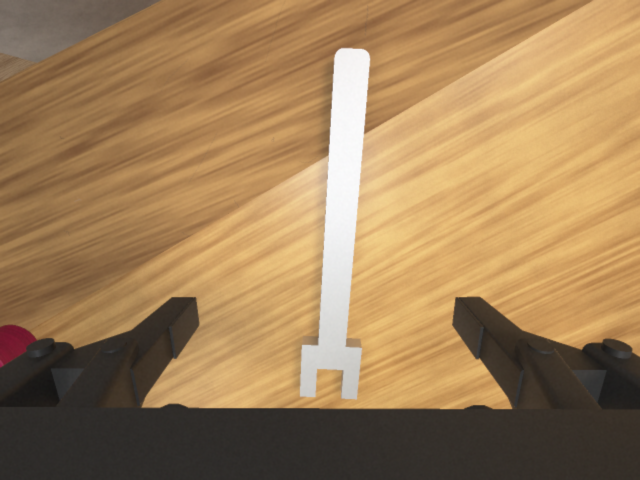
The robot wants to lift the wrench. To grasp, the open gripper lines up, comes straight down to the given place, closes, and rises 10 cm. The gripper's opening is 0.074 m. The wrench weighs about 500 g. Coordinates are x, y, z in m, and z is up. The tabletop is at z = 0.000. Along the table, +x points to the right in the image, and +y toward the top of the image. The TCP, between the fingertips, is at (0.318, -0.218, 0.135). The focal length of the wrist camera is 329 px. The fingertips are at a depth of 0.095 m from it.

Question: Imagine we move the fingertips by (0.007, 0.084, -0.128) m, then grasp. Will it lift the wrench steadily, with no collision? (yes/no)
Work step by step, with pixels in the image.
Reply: Open fingertips: (275, 77) and (400, 76)
Their height above the table: 0.007 m
Way in: clear.
The fingers overlap it by 0.005 m from their tips.
Width at the pads: 0.020 m
Once gripped, the pads press on it head-on.
Weight: about 500 g
Center of mass: (337, 263), 0.117 m horizontally from the middle of where it's gripped
That's more twist than the pads can resist.
Answer: no

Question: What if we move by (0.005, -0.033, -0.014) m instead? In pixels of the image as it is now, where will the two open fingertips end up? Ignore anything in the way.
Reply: (237, 373) and (443, 374)
